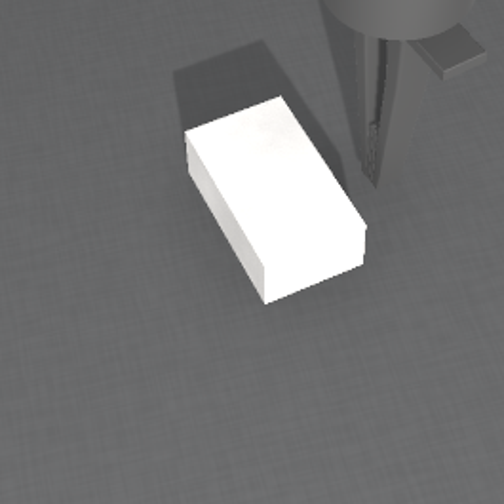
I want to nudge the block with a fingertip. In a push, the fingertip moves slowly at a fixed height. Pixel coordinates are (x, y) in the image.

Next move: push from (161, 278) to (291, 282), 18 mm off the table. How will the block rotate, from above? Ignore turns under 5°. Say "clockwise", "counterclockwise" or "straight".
counterclockwise
